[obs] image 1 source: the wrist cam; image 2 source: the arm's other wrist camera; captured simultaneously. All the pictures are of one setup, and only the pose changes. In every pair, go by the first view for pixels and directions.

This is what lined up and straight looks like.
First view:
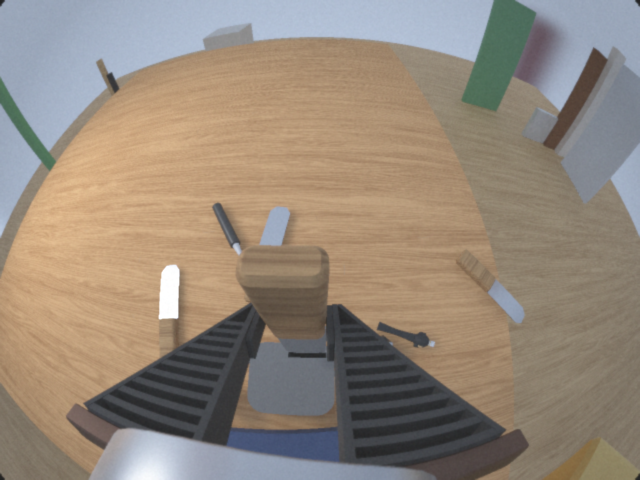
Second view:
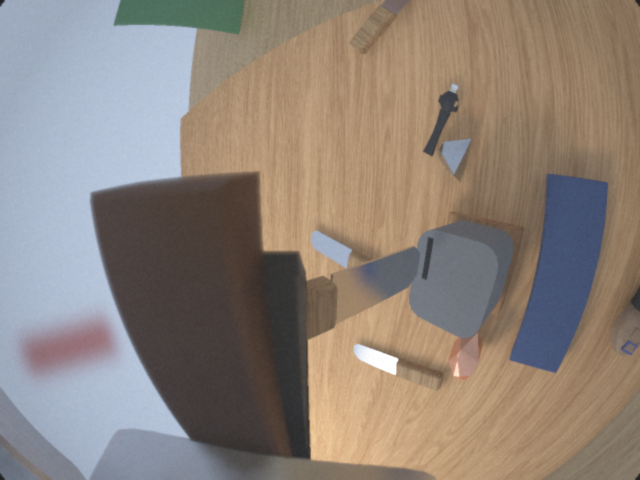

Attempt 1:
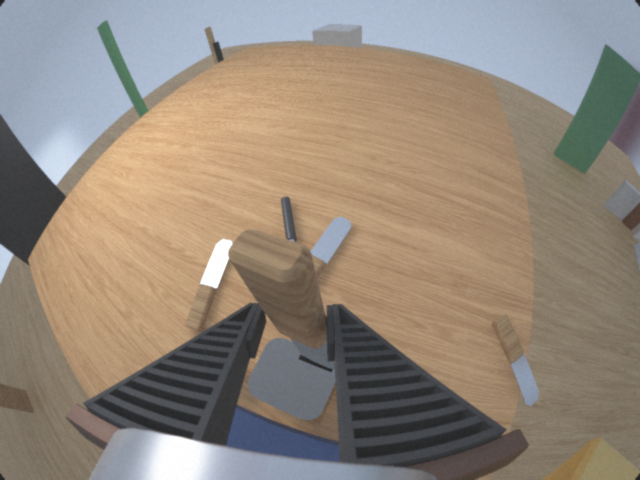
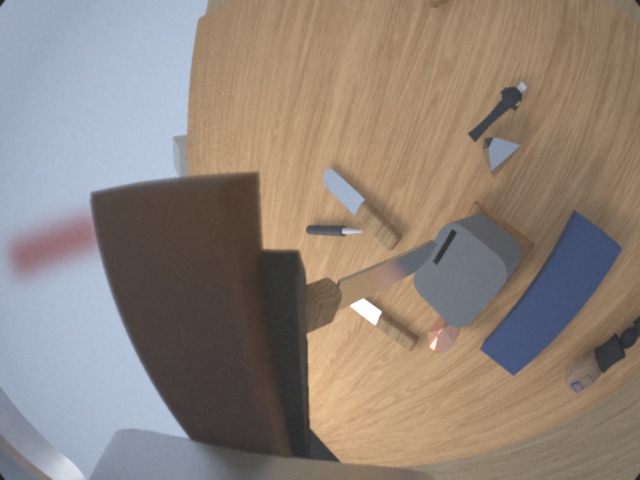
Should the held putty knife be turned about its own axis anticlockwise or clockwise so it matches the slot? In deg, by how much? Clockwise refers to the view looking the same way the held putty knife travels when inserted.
3 deg anticlockwise
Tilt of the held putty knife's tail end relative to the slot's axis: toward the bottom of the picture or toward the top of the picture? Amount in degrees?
4 deg up
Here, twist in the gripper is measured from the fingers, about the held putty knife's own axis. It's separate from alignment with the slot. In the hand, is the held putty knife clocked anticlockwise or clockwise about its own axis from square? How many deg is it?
26 deg clockwise
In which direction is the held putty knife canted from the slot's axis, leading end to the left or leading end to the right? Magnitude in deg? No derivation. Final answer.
5 deg right
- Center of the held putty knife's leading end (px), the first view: (320, 363)

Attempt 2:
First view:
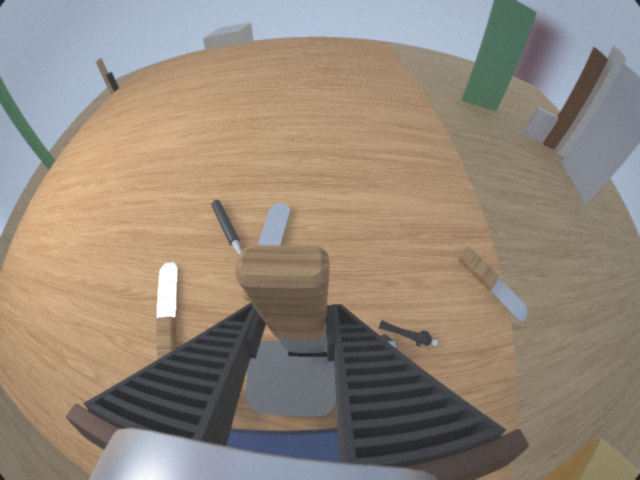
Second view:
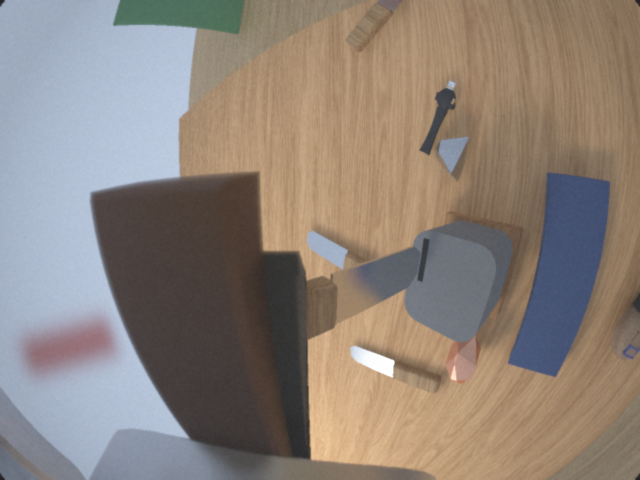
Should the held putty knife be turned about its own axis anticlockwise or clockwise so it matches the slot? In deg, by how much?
0 deg
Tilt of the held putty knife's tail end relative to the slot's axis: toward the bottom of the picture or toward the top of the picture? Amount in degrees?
0 deg
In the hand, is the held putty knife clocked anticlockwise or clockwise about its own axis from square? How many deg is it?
0 deg
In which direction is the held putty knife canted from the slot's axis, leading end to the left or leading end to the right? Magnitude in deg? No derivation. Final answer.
0 deg
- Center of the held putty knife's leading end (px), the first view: (306, 352)

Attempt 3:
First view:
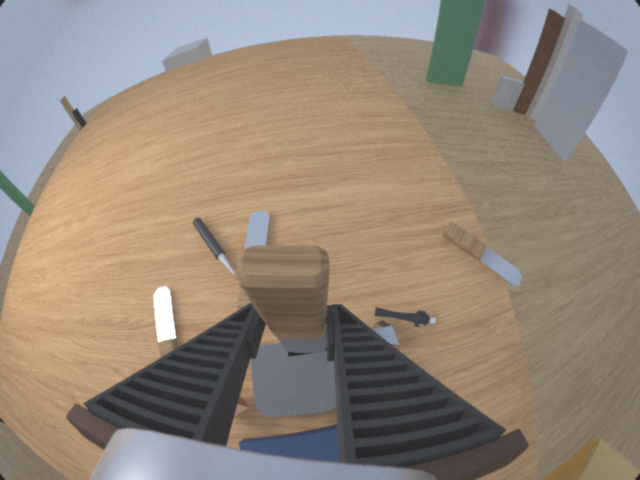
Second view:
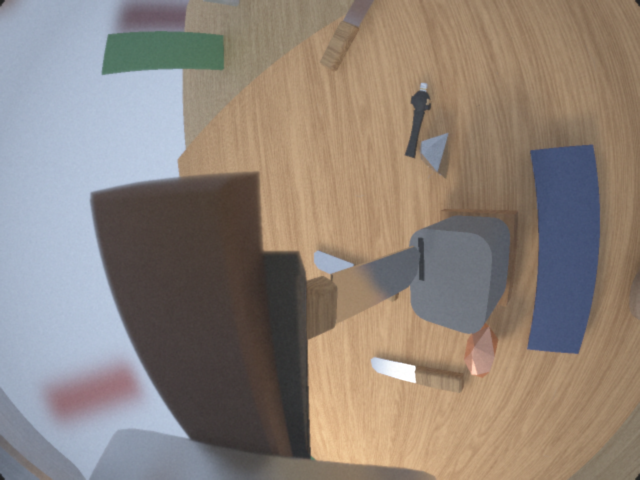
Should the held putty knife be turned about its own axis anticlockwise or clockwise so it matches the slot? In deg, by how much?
9 deg anticlockwise
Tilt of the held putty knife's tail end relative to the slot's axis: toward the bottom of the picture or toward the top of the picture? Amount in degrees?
0 deg
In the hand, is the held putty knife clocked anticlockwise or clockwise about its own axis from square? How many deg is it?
0 deg
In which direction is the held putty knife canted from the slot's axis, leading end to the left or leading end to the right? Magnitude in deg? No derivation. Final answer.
4 deg left
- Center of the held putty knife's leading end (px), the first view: (306, 352)

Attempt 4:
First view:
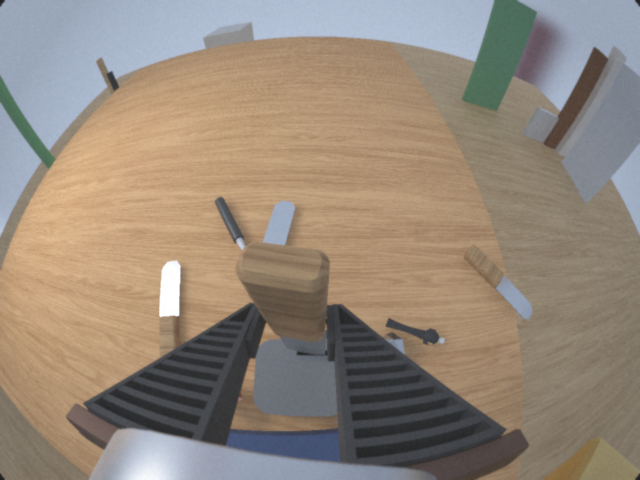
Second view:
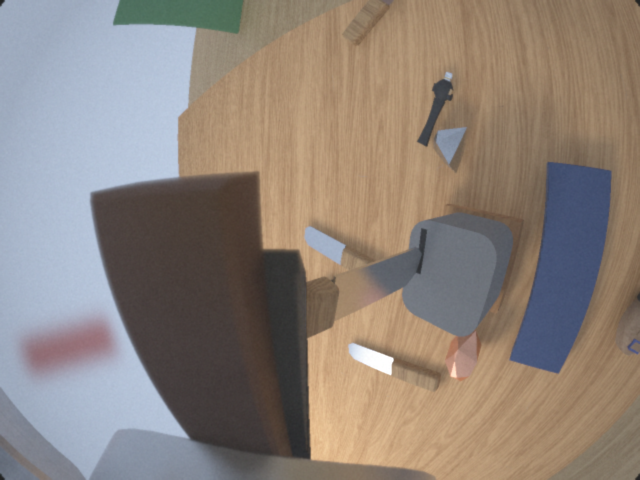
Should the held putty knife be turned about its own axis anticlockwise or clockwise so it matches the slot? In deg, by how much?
9 deg anticlockwise
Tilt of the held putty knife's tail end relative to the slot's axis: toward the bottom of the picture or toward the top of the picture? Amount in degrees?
0 deg
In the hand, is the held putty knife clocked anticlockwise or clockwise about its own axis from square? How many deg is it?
9 deg clockwise
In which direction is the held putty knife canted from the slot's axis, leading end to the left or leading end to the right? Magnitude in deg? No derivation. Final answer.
0 deg
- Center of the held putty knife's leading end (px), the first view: (306, 352)
